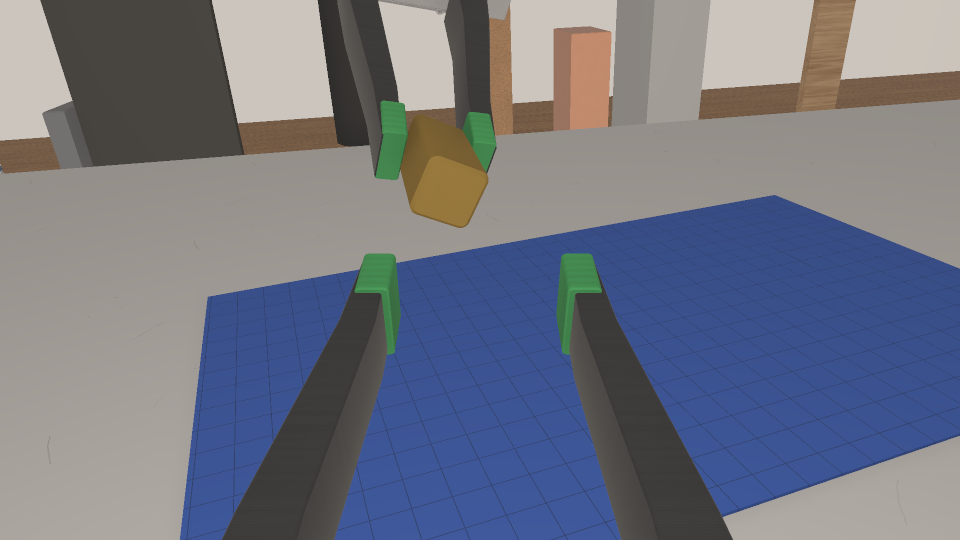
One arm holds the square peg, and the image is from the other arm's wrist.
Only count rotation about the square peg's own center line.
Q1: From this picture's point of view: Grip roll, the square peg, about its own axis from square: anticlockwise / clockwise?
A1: Clockwise

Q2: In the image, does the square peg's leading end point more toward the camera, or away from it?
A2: Toward

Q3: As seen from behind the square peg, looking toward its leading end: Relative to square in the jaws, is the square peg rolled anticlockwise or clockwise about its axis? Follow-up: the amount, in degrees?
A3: Anticlockwise, 14°

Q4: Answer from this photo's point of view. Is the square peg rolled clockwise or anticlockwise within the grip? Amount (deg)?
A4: Clockwise, 14°

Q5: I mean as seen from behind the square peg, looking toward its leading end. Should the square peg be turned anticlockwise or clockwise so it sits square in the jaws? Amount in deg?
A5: Clockwise, 14°
